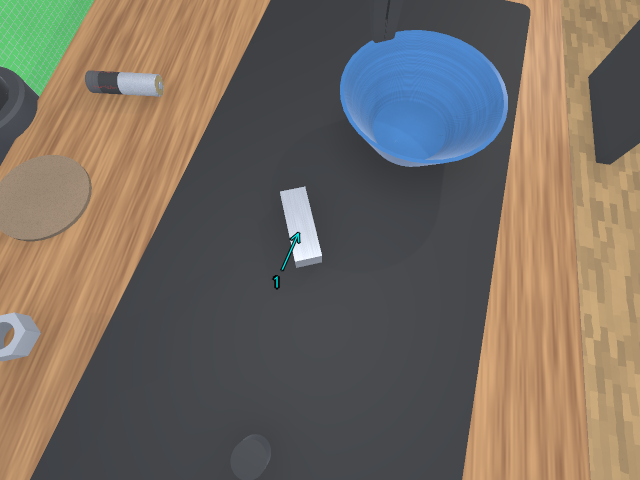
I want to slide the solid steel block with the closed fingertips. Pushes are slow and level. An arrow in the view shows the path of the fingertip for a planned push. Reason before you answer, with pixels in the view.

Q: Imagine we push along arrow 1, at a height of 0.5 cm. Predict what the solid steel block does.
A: Center of mass: (300, 226)
Path: (282, 269) to (298, 233)
The line of the push goes through the center of mass.
The fingertip meets that side 56° from head-on, so it slides along it, and the force ends up right of the center of mass.
That turns it counterclockwise.
Answer: It slides, and turns counterclockwise by about 20° (seen from above).
